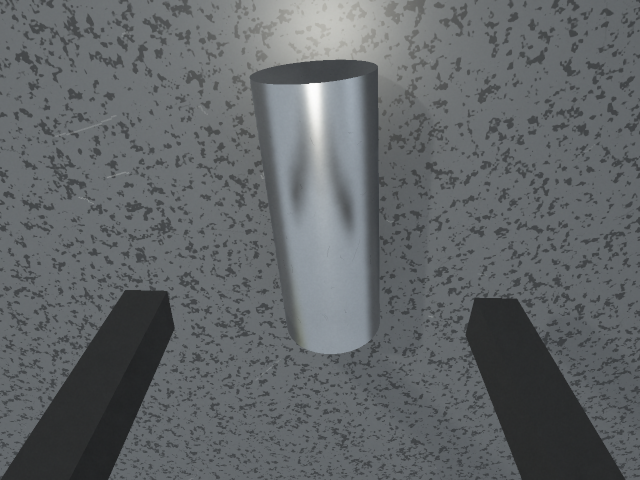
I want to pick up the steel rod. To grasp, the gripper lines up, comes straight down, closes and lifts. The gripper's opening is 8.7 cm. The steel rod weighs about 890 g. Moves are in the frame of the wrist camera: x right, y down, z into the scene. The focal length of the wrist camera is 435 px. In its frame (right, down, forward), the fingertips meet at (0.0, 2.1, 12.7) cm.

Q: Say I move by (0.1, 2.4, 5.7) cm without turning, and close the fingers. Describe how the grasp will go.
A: The fingers miss it, and close on air.

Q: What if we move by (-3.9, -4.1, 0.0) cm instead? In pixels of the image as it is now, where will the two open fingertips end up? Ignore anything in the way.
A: (39, 169) and (336, 175)

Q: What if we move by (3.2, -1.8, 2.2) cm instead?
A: (285, 247) and (539, 252)

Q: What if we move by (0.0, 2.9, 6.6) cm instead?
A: (222, 351) and (418, 355)

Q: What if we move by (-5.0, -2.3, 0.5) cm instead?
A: (11, 231) and (298, 237)
